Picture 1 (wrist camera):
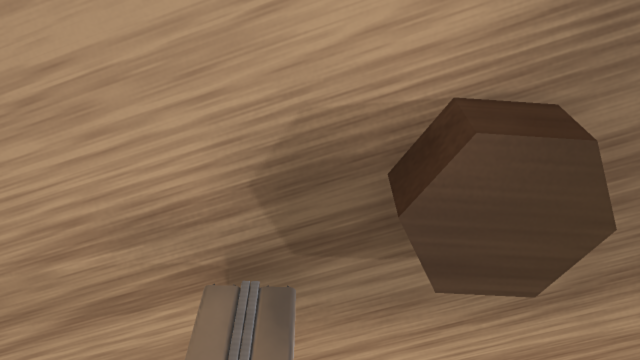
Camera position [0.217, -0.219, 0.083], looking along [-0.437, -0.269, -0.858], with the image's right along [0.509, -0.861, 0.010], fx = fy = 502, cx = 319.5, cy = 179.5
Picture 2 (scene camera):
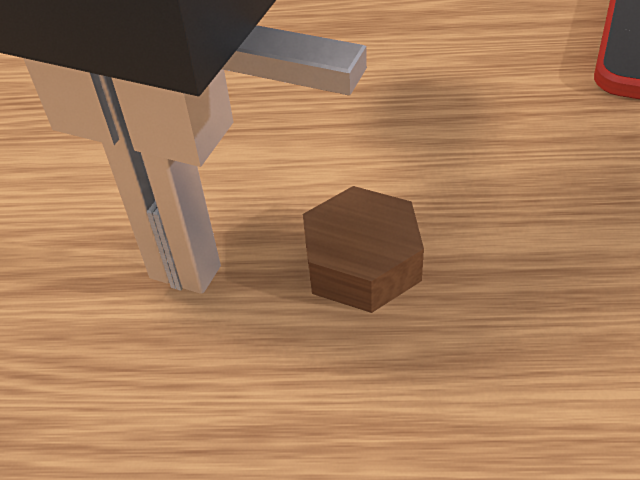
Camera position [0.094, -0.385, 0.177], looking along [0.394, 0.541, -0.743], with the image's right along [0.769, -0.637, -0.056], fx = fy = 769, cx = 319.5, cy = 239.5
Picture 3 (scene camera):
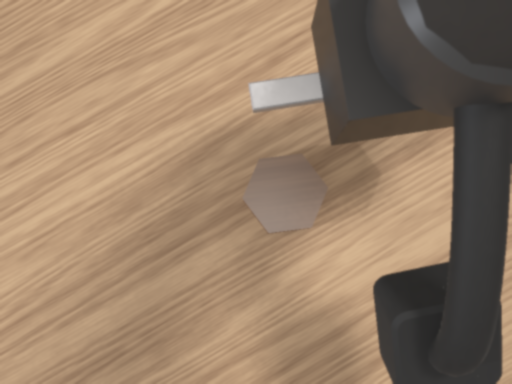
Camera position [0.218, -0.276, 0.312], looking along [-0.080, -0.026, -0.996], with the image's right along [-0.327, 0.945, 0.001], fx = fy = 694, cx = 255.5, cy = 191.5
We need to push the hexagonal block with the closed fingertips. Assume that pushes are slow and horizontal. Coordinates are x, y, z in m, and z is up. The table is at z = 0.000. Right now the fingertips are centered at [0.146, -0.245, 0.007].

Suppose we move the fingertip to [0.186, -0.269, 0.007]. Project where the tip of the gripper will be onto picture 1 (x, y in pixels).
[463, 212]

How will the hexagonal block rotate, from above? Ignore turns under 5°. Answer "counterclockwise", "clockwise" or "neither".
neither
